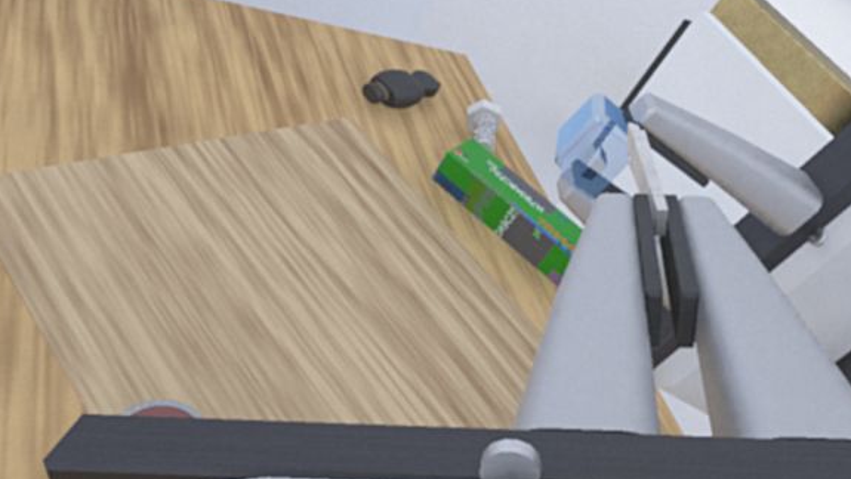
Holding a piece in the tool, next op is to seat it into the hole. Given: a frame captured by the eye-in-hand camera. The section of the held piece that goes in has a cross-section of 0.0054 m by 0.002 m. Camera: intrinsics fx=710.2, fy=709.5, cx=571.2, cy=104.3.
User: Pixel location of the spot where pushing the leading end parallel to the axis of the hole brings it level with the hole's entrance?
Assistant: (630, 120)
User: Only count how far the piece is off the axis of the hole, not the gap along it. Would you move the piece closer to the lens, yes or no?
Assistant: No
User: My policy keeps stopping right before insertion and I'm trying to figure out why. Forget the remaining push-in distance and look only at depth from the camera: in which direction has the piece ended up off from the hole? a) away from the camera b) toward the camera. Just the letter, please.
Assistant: b
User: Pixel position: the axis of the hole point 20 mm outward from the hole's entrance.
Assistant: (595, 217)
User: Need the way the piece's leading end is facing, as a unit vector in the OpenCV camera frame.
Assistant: [-0.05, -0.36, 0.93]
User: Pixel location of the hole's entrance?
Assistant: (594, 169)
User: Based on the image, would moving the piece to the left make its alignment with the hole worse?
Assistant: No
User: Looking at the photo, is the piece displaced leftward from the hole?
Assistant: No
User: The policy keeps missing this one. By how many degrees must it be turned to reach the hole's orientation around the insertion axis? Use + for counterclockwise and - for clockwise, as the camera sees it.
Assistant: -41°
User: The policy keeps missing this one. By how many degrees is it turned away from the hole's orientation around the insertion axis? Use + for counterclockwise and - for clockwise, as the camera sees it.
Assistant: 41°
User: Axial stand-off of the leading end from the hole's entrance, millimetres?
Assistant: 7.6 mm
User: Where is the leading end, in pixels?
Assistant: (632, 134)
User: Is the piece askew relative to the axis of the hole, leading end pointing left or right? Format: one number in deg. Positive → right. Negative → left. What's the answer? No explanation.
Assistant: -4
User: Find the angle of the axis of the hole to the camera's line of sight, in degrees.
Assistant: 26
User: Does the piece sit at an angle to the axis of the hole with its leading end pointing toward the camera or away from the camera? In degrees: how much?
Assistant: 1° toward
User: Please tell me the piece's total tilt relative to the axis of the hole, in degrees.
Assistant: 5
